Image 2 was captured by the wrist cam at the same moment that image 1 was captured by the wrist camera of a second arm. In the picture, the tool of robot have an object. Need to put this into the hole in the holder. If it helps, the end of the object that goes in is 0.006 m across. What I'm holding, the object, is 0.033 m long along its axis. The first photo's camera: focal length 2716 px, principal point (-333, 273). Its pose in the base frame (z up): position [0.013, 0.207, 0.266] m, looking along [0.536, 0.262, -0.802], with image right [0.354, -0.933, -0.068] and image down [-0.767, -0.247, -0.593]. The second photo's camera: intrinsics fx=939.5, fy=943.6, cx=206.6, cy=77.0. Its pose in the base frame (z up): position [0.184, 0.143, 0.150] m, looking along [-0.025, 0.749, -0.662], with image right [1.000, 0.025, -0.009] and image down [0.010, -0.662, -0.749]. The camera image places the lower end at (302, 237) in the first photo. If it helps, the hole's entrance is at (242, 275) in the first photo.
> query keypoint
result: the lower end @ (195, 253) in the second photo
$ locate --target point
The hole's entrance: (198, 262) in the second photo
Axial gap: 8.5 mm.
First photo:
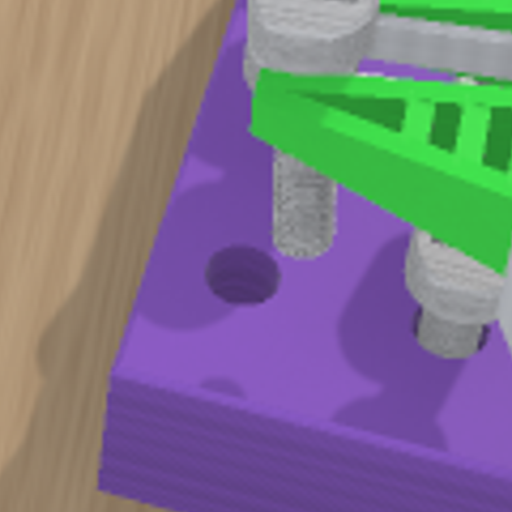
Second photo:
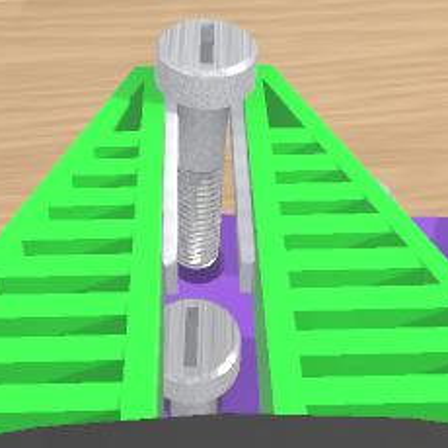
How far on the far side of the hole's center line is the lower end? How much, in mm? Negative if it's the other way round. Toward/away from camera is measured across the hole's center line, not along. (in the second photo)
-5.0

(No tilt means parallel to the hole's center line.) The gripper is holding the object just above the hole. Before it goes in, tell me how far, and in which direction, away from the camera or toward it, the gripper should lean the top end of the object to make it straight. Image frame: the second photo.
6 degrees, toward the camera

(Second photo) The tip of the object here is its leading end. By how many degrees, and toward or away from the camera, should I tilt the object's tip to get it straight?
6 degrees, away from the camera.
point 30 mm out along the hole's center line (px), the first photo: (276, 81)
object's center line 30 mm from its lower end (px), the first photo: (312, 15)
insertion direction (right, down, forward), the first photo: [0.07, 0.59, 0.80]
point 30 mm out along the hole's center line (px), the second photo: (195, 106)
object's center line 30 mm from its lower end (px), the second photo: (205, 64)
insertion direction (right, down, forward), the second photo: [0.01, 0.75, 0.66]
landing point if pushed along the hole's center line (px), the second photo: (196, 292)
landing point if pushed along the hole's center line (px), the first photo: (292, 288)

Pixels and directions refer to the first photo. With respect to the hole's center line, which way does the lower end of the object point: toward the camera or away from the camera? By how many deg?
toward, 3 deg

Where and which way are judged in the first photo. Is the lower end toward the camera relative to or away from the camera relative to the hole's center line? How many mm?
toward, 0.6 mm
